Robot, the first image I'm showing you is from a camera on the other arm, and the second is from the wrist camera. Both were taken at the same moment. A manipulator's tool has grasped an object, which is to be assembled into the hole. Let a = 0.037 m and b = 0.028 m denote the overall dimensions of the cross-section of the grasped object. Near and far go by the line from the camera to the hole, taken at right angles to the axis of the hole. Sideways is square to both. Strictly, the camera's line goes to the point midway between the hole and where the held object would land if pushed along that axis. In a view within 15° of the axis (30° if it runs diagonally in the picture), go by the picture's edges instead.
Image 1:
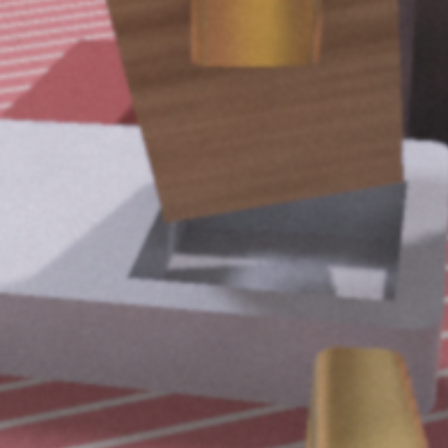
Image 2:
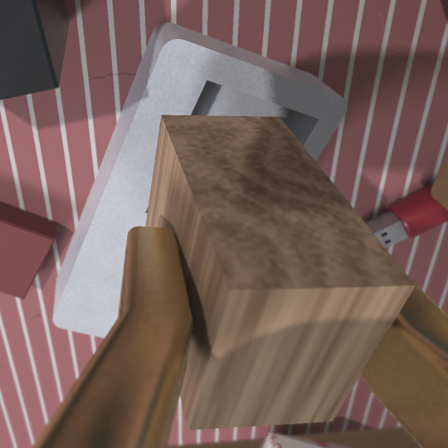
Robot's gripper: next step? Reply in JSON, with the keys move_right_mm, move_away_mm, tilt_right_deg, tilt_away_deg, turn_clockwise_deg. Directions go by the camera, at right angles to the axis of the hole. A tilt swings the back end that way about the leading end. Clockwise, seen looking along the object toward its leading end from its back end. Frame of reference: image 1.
{"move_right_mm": -0.3, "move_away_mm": -8.2, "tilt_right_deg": 5, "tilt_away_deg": 4, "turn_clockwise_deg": 16}
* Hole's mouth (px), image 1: [275, 227]
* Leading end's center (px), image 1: [273, 150]
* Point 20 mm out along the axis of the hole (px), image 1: [270, 119]
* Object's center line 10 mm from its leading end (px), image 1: [265, 98]
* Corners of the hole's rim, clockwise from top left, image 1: [178, 167], [408, 181], [394, 300], [126, 278]
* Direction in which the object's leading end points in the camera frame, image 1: [0.15, 0.73, 0.67]
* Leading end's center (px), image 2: [206, 181]
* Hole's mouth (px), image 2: [228, 168]
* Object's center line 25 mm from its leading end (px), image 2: [237, 250]
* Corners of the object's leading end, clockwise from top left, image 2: [161, 114], [279, 116], [243, 236], [143, 237]
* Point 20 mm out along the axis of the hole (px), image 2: [249, 208]
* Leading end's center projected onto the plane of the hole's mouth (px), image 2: [199, 163]
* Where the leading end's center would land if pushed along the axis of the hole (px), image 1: [275, 198]

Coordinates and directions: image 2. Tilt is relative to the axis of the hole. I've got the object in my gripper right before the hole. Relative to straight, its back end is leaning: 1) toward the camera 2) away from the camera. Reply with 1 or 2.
2

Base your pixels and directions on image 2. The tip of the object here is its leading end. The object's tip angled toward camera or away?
toward
